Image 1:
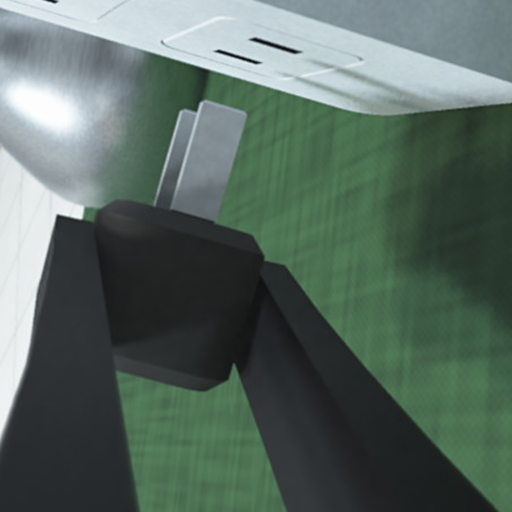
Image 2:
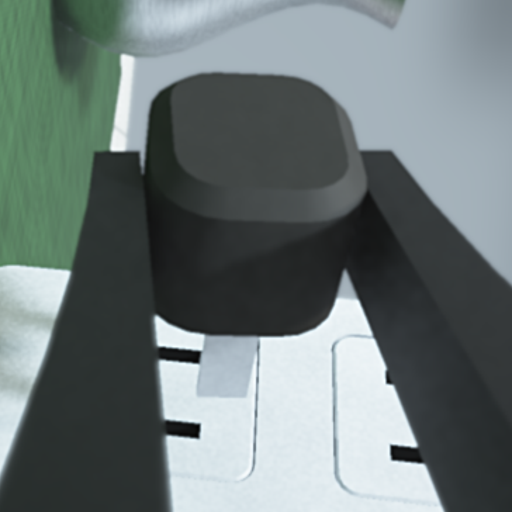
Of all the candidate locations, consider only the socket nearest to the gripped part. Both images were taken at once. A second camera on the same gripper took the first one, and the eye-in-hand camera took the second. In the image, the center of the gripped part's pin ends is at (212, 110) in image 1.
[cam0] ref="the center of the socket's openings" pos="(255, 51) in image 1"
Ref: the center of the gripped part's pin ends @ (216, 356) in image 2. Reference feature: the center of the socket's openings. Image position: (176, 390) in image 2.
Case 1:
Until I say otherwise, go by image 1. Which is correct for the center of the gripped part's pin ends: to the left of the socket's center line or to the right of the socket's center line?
Left

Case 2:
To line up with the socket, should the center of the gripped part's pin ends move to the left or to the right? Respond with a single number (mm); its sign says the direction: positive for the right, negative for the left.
3.9

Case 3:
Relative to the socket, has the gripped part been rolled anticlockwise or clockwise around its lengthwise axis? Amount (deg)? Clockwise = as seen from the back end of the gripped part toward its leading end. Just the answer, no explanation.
8 degrees anticlockwise

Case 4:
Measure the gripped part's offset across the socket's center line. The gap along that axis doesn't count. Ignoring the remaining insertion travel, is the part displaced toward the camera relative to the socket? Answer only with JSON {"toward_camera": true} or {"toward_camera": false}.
{"toward_camera": true}

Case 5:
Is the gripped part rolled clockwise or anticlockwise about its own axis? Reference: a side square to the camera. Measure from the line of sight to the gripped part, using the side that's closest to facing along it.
Clockwise

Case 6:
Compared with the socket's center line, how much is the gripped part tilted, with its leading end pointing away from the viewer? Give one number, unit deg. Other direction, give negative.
0

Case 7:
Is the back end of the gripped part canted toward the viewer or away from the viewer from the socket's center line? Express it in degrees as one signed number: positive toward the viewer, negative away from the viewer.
0

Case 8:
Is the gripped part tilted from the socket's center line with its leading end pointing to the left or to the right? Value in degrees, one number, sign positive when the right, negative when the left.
2

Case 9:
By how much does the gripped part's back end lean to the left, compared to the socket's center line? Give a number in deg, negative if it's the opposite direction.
2

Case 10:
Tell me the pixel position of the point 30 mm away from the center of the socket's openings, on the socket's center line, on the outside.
(205, 253)

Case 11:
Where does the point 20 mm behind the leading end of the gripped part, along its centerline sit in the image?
(173, 246)

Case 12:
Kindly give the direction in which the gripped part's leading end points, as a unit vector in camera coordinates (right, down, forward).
[0.27, -0.96, -0.06]

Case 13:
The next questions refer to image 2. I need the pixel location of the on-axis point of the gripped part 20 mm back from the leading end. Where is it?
(236, 246)

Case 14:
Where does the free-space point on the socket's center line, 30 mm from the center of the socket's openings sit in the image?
(190, 234)

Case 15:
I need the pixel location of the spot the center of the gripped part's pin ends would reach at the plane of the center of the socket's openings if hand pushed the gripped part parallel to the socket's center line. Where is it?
(211, 403)

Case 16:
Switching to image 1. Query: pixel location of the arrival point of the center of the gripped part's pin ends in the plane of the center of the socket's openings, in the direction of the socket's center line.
(229, 41)

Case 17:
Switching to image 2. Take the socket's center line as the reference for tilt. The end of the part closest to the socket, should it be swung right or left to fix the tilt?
It should be swung right.

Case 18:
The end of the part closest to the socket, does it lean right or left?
It leans left.
